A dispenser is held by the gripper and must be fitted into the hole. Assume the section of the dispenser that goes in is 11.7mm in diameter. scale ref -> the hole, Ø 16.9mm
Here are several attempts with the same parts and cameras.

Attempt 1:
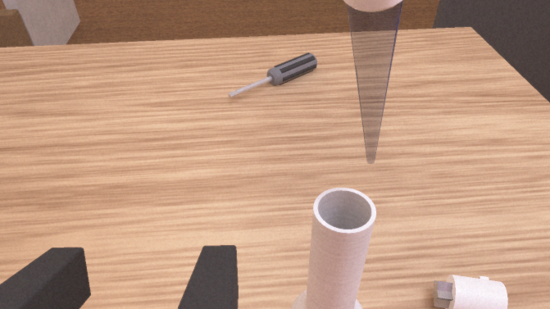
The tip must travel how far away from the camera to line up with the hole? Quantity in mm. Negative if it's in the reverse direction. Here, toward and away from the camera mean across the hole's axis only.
-11.3
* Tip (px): (370, 161)
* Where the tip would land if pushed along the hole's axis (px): (365, 187)
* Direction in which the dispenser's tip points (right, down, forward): [0.17, 0.58, 0.80]
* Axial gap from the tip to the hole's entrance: 11.5 mm

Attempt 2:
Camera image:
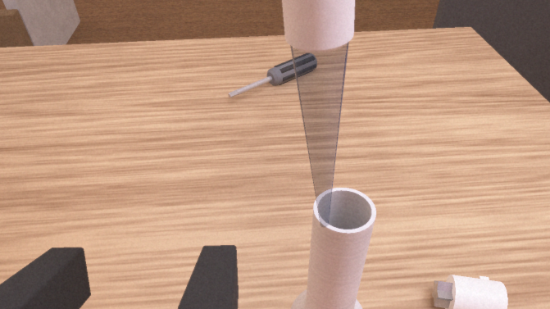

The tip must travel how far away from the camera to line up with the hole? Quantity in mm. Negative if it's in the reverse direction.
12.2
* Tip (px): (324, 224)
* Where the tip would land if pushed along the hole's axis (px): (322, 236)
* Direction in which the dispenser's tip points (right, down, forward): [0.10, 0.73, 0.68]
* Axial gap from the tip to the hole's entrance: 5.3 mm

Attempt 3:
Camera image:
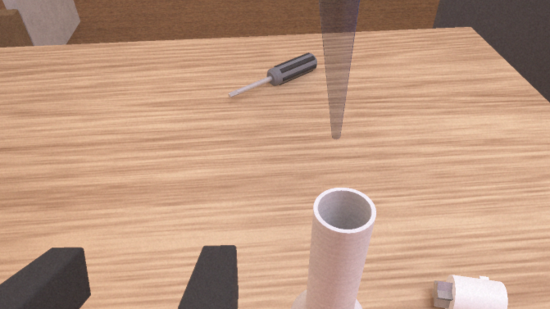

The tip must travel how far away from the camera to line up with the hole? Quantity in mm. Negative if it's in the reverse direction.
-2.6
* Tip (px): (336, 136)
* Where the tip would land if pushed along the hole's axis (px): (328, 200)
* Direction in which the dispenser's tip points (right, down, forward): [0.08, 0.70, 0.71]
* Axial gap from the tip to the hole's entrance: 25.5 mm
